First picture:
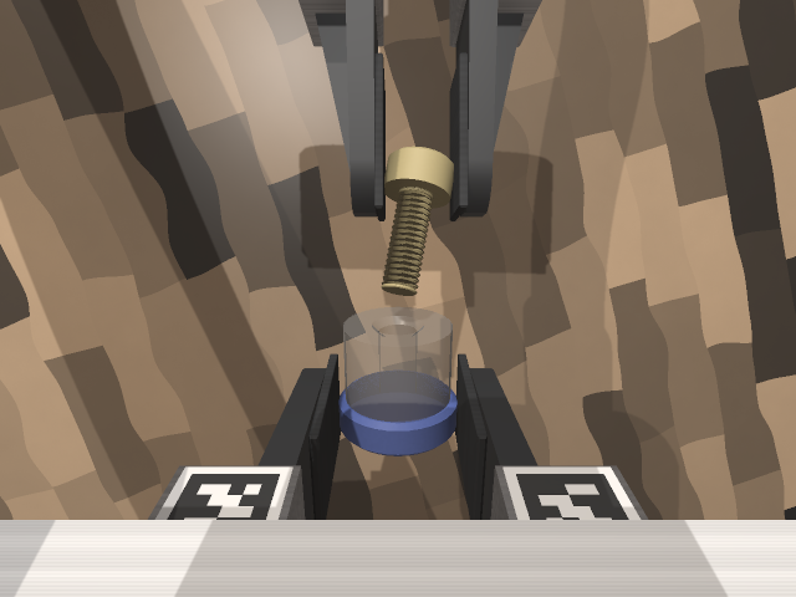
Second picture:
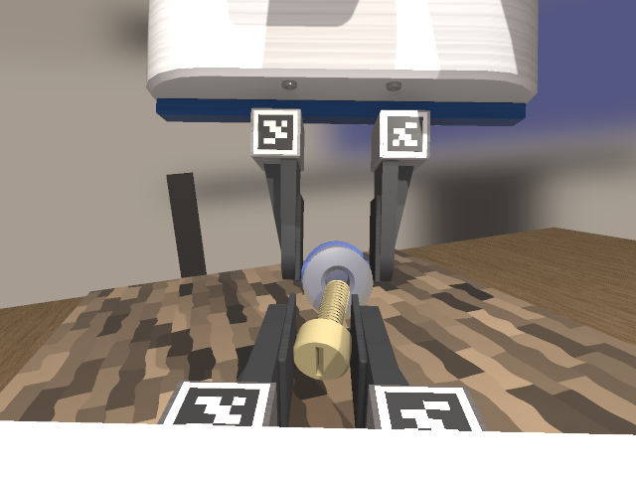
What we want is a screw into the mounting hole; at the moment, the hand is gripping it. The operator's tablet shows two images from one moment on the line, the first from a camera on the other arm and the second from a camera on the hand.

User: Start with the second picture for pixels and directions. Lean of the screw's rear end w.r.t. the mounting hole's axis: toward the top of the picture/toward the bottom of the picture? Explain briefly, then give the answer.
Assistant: Tip at (337, 289)
30 mm back along its center line: (319, 361)
If it were straight, that would be at (341, 306)
The difference has a component of 59.6 px toward the bottom of the picture
At about 3.98 px/mm, that's 59.6 / 3.98 = 15.0 mm
Its rear end leans asin(15.0 / 30) = 30° that way, so its tip points toward the top of the picture
Answer: Down
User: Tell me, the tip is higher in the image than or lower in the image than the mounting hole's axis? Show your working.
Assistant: Tip at (337, 289), mounting hole at (337, 282)
Gap along the axis ≈ 7.1 mm
Pushed straight in, it lands at (337, 286)
Its miss has a component of 3.9 px toward the bottom of the picture
Scale that way ≈ 3.0 px/mm
Offset = 3.9 / 3.0 = 1.3 mm
Answer: Lower
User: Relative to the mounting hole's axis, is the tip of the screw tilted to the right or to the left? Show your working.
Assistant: Tip at (337, 289)
30 mm back along its center line: (319, 361)
If it were straight, that would be at (341, 306)
The difference has a component of 21.7 px to the left
At about 4.0 px/mm, that's 21.7 / 4.0 = 5.4 mm
Its rear end leans asin(5.4 / 30) = 10° that way, so its tip points to the right
Answer: Right
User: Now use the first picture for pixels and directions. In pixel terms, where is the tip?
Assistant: (398, 291)
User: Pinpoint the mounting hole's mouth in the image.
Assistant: (397, 324)
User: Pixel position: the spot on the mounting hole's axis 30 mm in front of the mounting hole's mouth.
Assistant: (397, 181)
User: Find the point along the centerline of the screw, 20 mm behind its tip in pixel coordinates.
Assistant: (414, 203)
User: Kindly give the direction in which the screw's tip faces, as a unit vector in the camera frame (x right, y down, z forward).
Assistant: [-0.17, 0.96, -0.21]
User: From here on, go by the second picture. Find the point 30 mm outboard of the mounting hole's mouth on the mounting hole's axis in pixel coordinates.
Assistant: (341, 296)
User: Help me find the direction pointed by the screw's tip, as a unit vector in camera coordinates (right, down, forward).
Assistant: [0.19, -0.52, 0.83]
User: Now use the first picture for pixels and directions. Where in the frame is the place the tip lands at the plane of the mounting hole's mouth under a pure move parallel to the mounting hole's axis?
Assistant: (398, 322)
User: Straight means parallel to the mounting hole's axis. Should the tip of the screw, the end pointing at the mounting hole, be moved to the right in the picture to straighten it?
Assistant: Yes
